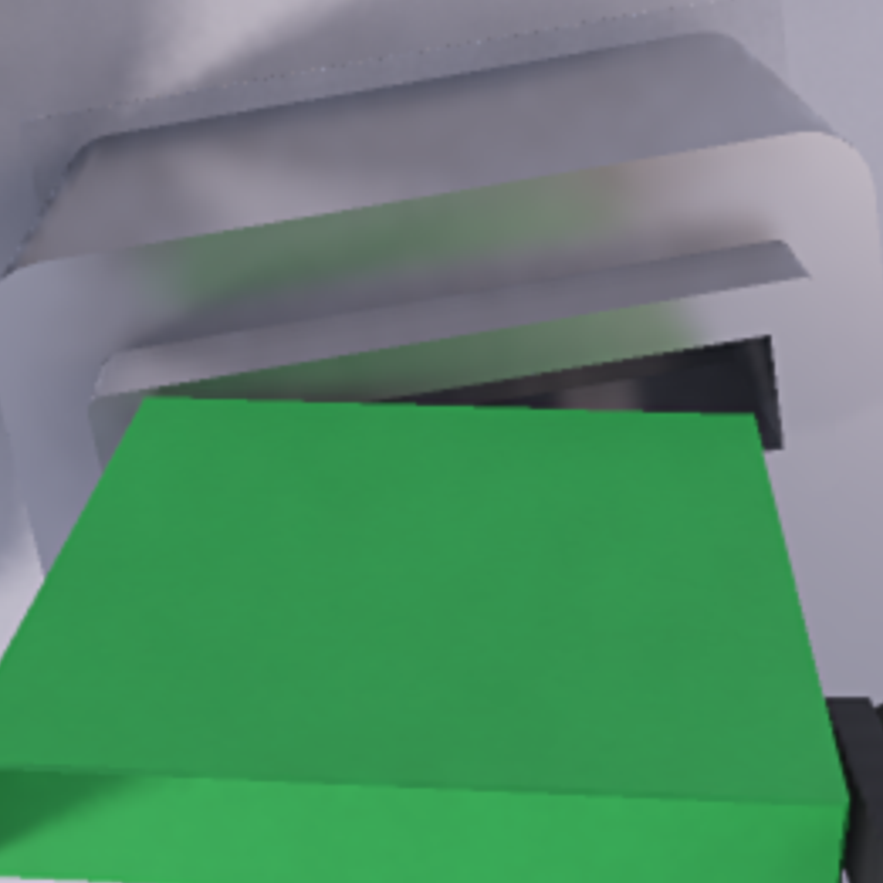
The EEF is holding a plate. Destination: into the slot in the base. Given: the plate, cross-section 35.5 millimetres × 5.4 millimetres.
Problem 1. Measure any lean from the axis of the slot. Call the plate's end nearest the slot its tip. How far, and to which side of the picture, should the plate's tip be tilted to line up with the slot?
6° to the left
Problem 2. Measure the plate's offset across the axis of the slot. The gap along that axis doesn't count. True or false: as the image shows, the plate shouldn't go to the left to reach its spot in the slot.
True
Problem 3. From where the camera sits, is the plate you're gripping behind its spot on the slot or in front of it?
In front
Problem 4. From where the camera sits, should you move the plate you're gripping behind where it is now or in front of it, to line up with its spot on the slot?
Behind
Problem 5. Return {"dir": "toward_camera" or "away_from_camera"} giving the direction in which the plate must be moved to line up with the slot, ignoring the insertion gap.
{"dir": "away_from_camera"}
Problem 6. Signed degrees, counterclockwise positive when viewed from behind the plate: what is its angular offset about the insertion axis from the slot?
-10
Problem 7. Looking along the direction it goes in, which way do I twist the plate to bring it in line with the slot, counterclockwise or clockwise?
Twist it 10° counterclockwise.
